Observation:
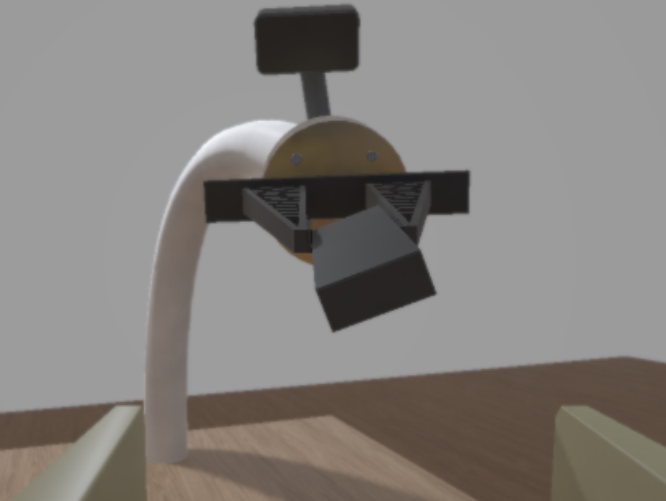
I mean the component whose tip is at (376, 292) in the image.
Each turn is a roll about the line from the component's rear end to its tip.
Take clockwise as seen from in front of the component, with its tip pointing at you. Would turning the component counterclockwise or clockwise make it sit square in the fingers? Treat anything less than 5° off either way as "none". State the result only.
clockwise
